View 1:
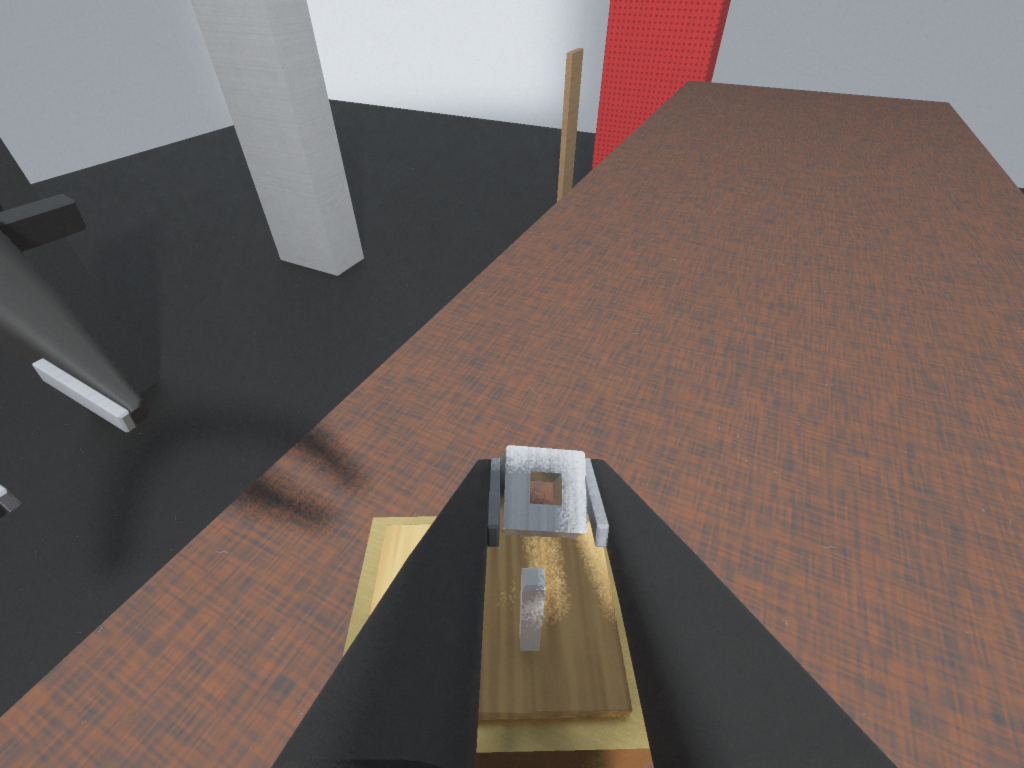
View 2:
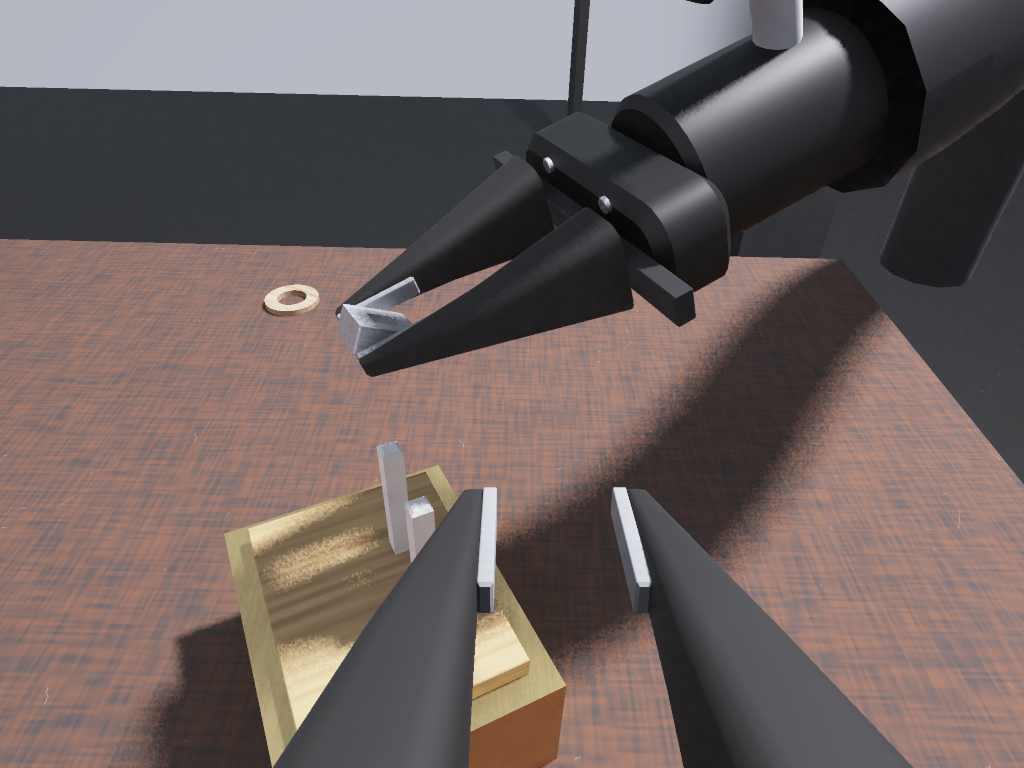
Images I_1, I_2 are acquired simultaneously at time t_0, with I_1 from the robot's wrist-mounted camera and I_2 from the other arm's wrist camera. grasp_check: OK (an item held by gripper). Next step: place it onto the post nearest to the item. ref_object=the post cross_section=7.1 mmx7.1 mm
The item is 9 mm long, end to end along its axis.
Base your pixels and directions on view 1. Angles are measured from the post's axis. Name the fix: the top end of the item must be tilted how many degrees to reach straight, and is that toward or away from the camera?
22 degrees away from the camera
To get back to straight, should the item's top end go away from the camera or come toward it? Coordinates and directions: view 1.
Away
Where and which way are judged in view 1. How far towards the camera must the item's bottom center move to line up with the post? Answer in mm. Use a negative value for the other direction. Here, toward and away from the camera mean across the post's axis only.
1
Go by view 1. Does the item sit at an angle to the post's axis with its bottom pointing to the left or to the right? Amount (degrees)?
left, 11°
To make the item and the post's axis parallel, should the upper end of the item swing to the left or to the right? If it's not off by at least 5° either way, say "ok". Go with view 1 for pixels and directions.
left
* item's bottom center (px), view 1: [538, 496]
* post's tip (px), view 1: [533, 577]
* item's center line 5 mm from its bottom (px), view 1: [542, 491]
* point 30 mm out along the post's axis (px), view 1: [537, 523]
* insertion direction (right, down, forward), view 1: [0.00, 0.74, 0.67]
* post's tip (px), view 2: [389, 447]
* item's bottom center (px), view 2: [375, 346]
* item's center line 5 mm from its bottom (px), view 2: [379, 331]
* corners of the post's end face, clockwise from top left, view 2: [380, 445], [394, 441], [398, 449], [384, 454]
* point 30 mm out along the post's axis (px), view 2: [380, 376]
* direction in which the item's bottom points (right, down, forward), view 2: [-0.30, 0.91, 0.31]
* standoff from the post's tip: 41 mm
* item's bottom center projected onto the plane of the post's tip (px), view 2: [388, 448]
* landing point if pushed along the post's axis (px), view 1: [533, 575]
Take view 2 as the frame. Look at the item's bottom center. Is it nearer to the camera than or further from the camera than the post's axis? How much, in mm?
0 mm
